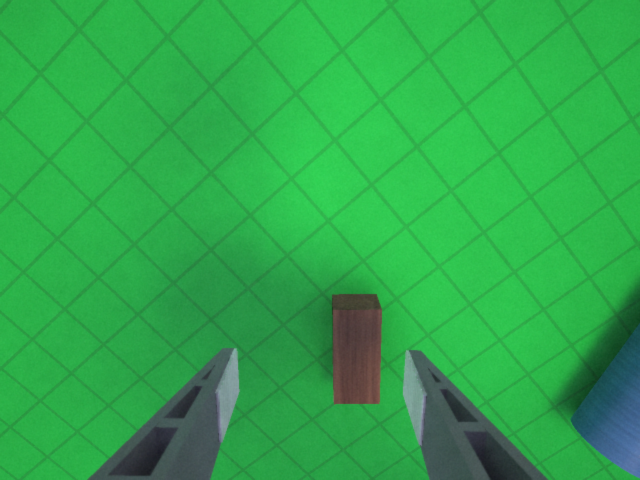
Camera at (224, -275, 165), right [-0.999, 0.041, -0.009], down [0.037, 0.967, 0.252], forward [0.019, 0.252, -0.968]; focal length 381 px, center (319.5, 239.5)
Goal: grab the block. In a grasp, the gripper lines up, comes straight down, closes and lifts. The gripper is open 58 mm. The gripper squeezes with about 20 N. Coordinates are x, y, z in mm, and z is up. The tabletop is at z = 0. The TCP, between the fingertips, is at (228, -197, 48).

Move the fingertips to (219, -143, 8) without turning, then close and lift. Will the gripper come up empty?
Yes.

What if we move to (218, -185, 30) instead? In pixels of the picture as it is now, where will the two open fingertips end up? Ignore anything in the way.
(273, 369) and (417, 370)

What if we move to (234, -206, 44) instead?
(221, 340) and (385, 342)
